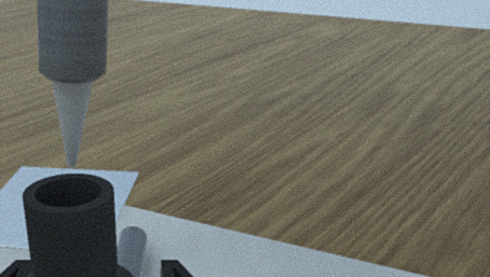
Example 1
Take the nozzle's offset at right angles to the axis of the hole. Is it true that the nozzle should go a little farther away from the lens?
No
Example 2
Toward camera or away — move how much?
10 mm toward the camera.
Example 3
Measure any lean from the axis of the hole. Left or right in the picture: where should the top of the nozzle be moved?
Left
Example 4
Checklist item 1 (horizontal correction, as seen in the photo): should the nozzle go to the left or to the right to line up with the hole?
Left
